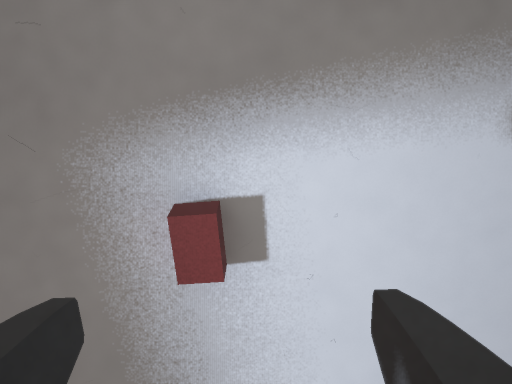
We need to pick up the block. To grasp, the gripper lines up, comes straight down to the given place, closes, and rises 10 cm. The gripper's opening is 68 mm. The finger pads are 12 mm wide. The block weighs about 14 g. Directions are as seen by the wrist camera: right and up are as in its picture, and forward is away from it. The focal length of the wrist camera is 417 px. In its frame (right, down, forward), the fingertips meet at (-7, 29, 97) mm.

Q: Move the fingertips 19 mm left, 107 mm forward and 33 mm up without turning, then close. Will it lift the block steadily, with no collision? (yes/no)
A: no

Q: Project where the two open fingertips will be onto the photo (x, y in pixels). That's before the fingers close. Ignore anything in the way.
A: (134, 185) and (272, 181)

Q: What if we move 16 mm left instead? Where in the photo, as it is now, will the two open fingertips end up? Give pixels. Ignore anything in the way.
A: (11, 317) and (301, 310)
